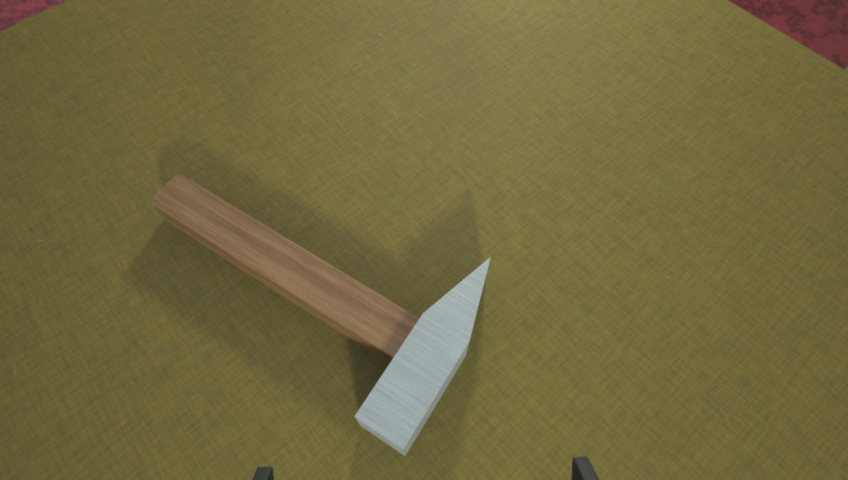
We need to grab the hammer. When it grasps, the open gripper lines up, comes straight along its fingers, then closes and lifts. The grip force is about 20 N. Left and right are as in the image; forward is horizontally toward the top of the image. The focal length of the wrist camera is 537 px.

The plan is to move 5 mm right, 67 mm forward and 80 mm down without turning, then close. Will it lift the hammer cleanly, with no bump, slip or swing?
No
